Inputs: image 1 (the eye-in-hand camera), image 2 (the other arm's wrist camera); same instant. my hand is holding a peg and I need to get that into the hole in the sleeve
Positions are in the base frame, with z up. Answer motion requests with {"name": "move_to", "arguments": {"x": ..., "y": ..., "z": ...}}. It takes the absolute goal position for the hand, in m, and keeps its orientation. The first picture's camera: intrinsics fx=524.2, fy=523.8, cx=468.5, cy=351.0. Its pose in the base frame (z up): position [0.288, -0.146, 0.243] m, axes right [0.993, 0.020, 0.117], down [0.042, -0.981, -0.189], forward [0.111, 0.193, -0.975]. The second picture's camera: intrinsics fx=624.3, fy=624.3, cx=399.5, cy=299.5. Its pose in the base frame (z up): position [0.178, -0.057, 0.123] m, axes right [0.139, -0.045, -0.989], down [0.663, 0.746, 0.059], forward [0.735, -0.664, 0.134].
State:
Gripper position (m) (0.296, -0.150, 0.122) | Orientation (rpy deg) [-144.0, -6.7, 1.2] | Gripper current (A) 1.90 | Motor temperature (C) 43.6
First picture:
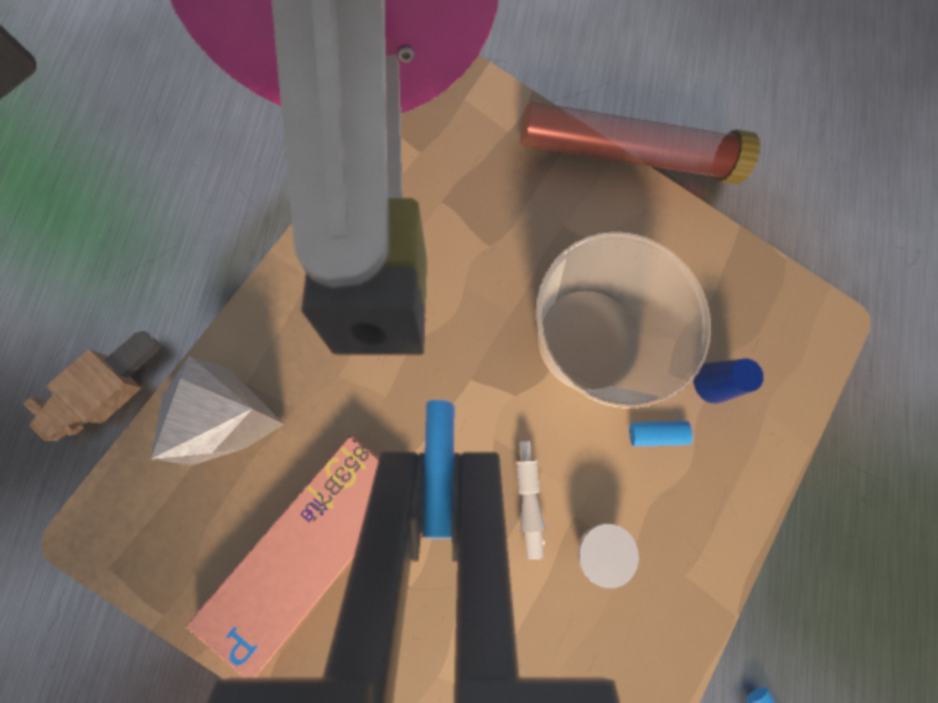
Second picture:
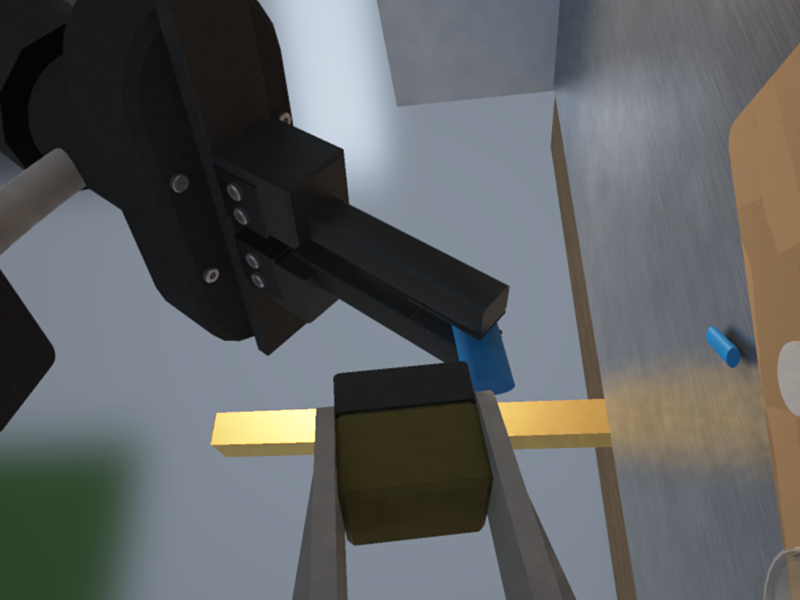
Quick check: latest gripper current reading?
1.90 A

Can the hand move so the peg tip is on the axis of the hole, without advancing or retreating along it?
{"name": "move_to", "arguments": {"x": 0.280, "y": -0.147, "z": 0.141}}
